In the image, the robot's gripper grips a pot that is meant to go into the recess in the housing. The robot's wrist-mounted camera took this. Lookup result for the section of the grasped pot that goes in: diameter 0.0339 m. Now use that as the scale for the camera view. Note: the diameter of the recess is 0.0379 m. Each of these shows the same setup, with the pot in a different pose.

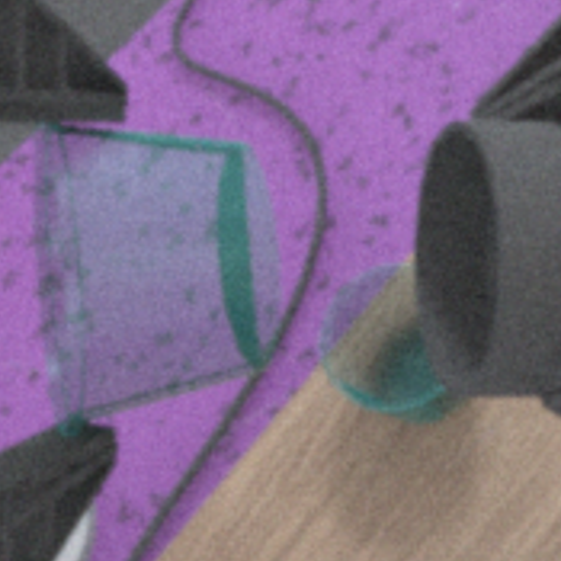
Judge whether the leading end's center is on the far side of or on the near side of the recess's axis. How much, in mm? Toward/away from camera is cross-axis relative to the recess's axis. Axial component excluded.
Far side, 2.1 mm
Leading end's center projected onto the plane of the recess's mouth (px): [448, 259]
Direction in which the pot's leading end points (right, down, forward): [0.97, -0.06, 0.22]
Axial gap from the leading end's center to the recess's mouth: 30.5 mm

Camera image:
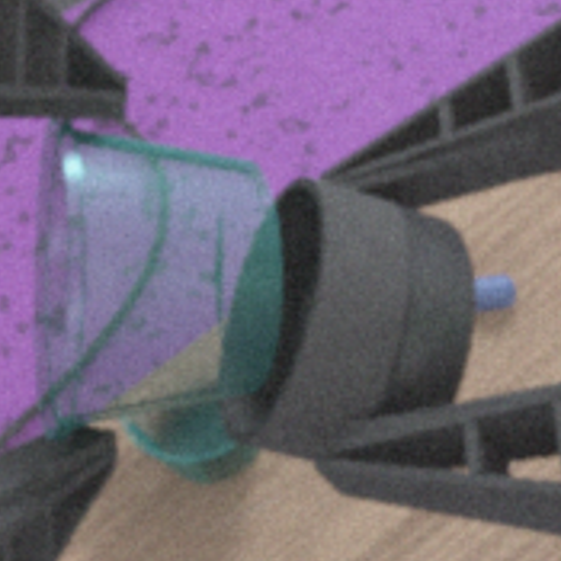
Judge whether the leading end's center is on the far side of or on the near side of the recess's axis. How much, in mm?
Near side, 2.2 mm
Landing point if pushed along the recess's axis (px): [278, 283]
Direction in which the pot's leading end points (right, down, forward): [0.97, 0.03, 0.23]
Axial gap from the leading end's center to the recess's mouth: 4.9 mm
